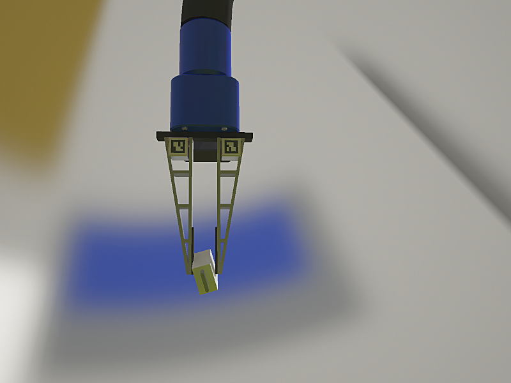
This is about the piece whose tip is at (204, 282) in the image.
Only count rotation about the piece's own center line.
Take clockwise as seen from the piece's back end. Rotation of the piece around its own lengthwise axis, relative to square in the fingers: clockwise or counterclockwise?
clockwise
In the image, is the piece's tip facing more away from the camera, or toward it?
toward
